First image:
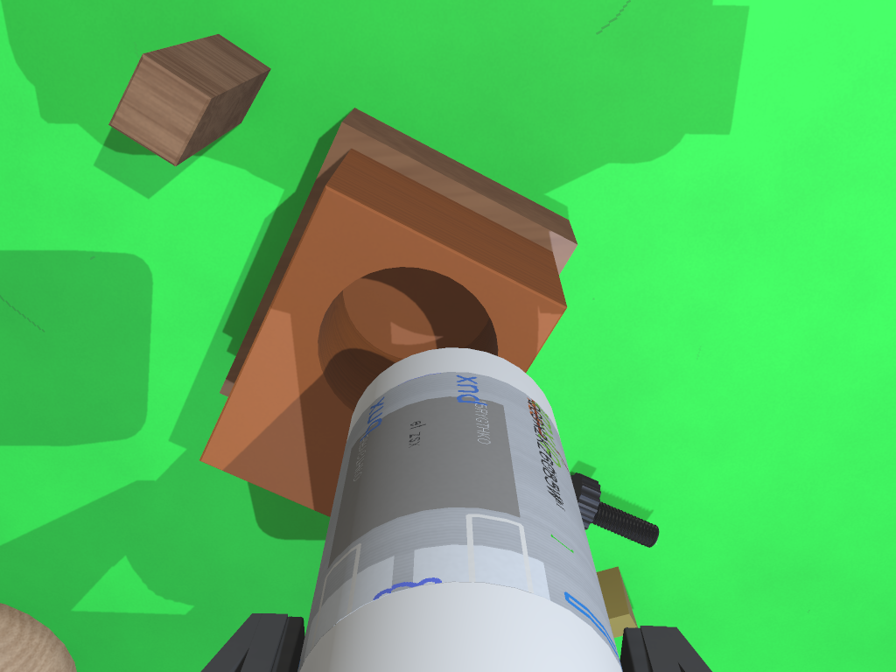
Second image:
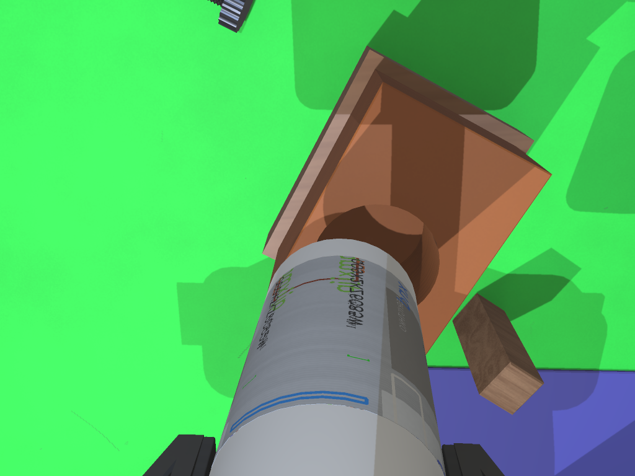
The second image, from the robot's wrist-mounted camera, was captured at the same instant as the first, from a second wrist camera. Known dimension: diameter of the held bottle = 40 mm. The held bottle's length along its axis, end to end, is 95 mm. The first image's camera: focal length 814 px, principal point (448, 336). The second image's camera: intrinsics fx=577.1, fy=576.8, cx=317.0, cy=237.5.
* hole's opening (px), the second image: (375, 264)
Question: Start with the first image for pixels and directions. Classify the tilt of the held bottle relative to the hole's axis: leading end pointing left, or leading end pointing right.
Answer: left
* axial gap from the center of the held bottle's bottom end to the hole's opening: 32.1 mm
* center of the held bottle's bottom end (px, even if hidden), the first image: (453, 437)
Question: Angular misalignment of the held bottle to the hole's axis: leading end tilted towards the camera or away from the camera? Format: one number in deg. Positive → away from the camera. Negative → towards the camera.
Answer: 2
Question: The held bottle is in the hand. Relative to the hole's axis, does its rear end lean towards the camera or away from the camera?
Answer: towards
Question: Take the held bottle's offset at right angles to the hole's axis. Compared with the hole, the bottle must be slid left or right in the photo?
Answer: Left
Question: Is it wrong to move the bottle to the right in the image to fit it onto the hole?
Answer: Yes
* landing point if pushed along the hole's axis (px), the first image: (456, 364)
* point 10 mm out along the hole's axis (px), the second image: (377, 278)
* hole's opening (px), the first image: (407, 352)
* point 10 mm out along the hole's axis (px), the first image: (404, 372)
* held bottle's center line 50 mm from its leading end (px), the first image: (457, 620)
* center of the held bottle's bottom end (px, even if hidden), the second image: (341, 303)
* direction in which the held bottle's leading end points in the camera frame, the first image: [-0.01, -0.39, 0.92]
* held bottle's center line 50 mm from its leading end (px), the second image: (332, 432)
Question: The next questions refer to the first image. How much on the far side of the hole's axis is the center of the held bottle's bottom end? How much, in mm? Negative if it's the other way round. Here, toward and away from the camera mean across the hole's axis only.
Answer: 1.6
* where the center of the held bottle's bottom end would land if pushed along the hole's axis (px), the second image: (340, 256)
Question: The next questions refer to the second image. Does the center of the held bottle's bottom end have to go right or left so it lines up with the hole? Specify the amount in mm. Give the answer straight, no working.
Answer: right, 10.9 mm
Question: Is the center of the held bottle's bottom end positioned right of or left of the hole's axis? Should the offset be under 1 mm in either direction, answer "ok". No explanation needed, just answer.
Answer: left
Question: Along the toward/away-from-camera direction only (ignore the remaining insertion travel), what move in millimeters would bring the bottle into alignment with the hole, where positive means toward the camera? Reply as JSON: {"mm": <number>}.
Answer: {"mm": -4.0}
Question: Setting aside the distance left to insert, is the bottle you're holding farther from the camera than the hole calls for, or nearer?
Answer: Nearer
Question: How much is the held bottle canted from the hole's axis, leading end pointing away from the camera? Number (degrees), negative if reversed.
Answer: -1
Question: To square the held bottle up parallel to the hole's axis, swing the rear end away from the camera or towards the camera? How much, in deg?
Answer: towards, 1°
